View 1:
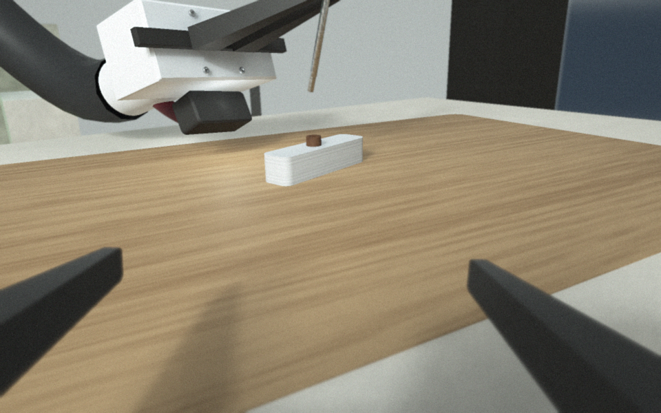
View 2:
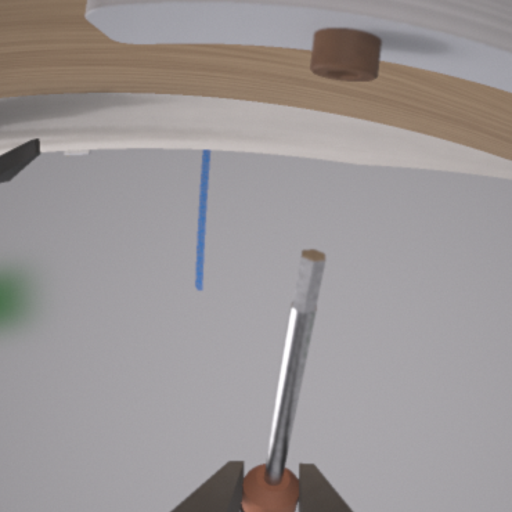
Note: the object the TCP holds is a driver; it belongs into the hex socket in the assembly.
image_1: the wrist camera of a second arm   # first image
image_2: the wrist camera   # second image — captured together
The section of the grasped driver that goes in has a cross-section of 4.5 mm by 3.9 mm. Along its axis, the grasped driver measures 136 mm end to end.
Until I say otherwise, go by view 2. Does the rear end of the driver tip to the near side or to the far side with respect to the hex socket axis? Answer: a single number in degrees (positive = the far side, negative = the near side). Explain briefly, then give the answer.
Tip at [313, 254]
50 mm back along its center line: [276, 457]
If it were straight, that would be at [286, 506]
The difference has a component of 39.0 px to the far side
At about 2.73 px/mm, that's 39.0 / 2.73 = 14.3 mm
Its rear end leans asin(14.3 / 50) = 17° that way, so its tip points to the near side
Answer: 17
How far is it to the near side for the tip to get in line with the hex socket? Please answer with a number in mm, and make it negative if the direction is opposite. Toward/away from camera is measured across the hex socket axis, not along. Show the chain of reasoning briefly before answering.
View 2: tip at [313, 254], hex socket at [343, 74]
View 1: tip at [310, 91], hex socket at [313, 135]
Let g be the gap along the axis, d the offset away from view 2's camera, and s the offset to the right in view 2
s ≈ -1.4 mm
In view 2 it looks 28.5 mm out along the axis: 0.97 g + 0.22 d = 28.5
In view 1 it looks -1.0 mm across the axis (right is positive): 0.83 d + 0.56 s = -1.0
Solving: g = 29.4 mm, d = -0.3 mm
Answer: -0.3
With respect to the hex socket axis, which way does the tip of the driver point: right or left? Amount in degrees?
right, 4°
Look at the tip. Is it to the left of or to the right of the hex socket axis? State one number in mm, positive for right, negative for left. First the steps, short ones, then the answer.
Tip at [313, 254], hex socket at [343, 74]
Gap along the axis ≈ 29.3 mm
Pushed straight in, it lands at [334, 73]
Its miss has a component of 9.5 px left
Scale that way ≈ 6.67 px/mm
Offset = 9.5 / 6.67 = 1.4 mm
Answer: -1.4
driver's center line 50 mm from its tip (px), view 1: [324, 9]
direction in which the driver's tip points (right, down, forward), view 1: [-0.19, 0.84, 0.51]
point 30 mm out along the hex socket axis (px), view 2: [322, 259]
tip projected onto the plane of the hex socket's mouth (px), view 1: [312, 136]
